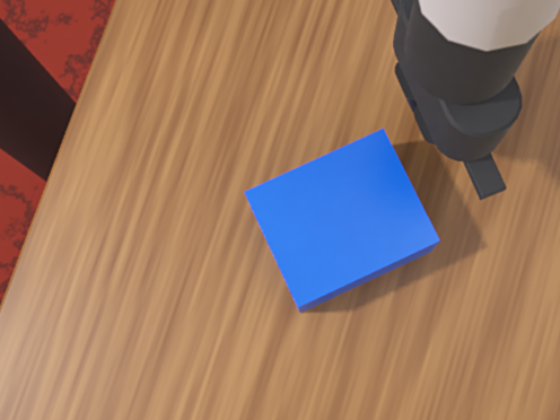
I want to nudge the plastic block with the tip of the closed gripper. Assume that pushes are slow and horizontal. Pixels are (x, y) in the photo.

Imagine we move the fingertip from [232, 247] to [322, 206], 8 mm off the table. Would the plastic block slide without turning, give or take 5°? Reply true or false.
false
